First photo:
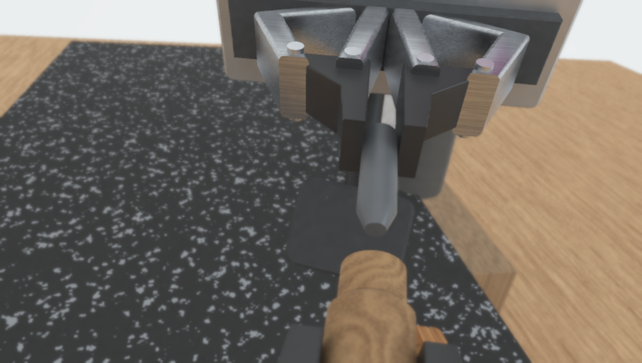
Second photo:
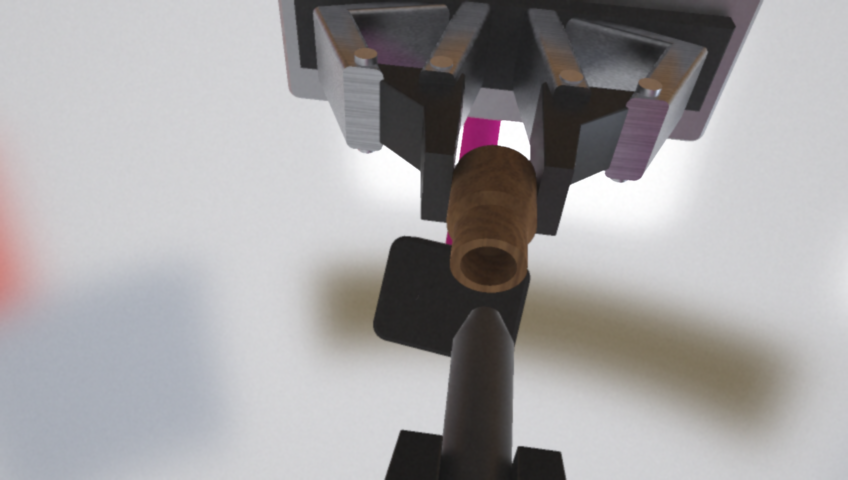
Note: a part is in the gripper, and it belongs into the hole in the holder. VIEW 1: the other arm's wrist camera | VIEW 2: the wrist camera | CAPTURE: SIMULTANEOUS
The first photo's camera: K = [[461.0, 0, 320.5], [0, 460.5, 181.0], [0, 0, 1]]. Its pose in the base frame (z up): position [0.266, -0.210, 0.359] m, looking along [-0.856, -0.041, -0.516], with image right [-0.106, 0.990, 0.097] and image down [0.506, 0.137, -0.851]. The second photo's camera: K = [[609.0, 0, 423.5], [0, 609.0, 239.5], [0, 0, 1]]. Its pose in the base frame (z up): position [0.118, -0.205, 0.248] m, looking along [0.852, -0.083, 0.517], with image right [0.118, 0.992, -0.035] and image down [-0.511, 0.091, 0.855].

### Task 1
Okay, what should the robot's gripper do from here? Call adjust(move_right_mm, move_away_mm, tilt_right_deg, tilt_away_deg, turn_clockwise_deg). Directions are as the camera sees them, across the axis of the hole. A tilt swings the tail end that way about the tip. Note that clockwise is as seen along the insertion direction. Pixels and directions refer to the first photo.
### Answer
adjust(0.0, 0.1, 0, 0, 0)
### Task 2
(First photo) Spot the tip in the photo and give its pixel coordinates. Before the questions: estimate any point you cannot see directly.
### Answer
x=375, y=229
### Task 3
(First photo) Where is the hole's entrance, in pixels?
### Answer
x=373, y=270
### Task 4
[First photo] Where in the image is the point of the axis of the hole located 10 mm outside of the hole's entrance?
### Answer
x=375, y=230
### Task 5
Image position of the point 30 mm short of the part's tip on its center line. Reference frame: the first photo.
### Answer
x=380, y=138
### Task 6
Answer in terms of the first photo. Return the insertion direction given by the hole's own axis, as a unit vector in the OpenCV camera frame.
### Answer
[-0.13, 0.69, -0.72]
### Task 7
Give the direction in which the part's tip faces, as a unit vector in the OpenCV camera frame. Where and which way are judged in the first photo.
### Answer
[-0.12, 0.69, -0.72]
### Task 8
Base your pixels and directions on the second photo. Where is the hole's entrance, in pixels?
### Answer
x=488, y=266
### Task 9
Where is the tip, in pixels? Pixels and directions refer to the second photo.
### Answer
x=485, y=316
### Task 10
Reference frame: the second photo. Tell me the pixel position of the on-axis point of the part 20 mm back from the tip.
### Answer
x=476, y=443
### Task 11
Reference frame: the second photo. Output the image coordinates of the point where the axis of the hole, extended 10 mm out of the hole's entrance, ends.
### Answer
x=485, y=316
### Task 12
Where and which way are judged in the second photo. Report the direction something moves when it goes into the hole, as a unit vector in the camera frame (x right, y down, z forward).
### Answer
[0.12, -0.69, 0.71]
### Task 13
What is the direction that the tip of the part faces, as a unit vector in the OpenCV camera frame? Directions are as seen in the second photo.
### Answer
[0.12, -0.69, 0.71]
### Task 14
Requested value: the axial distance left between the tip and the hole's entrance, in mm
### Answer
10.0 mm
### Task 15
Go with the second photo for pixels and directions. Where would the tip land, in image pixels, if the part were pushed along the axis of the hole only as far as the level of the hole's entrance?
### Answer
x=488, y=266
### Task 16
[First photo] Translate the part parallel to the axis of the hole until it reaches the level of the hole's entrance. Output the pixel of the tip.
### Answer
x=373, y=270
